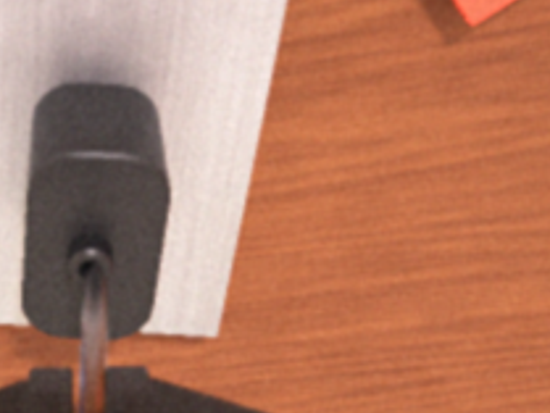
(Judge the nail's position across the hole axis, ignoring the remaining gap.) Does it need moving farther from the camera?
Yes.
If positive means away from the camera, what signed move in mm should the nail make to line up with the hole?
+3.0 mm
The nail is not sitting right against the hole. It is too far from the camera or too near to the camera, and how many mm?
Too near to the camera, by 3.0 mm.
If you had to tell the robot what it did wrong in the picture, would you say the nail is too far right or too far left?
I'd say it's too far right.
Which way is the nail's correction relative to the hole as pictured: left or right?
Left
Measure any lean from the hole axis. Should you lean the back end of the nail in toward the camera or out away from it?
toward
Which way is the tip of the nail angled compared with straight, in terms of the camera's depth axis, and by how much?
Toward the camera, 2.2°
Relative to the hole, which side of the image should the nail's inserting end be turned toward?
Left
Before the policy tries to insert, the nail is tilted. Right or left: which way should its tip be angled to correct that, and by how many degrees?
Left, 2.5 degrees
